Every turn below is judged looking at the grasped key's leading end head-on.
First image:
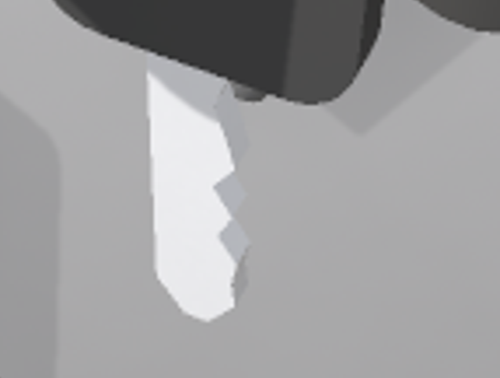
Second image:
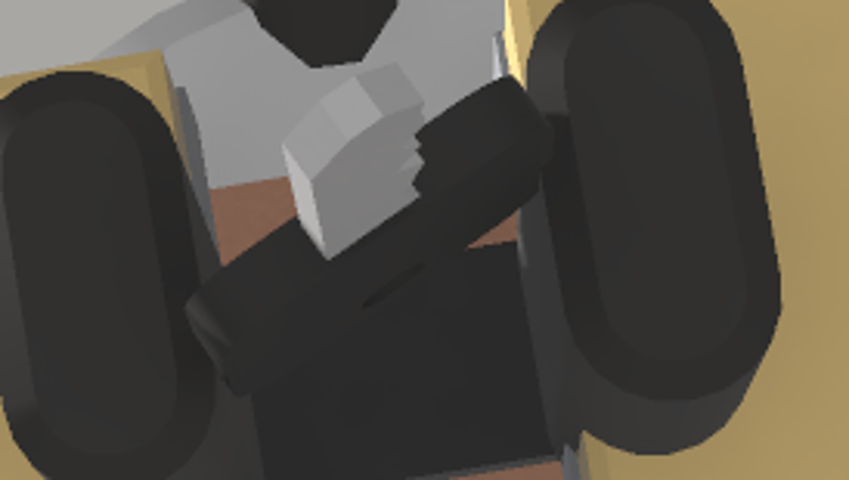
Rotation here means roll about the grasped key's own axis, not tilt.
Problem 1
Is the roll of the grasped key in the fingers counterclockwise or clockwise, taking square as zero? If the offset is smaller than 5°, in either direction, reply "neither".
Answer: Counterclockwise

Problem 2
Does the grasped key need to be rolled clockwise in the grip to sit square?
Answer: Yes

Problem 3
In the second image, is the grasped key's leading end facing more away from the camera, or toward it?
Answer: Toward
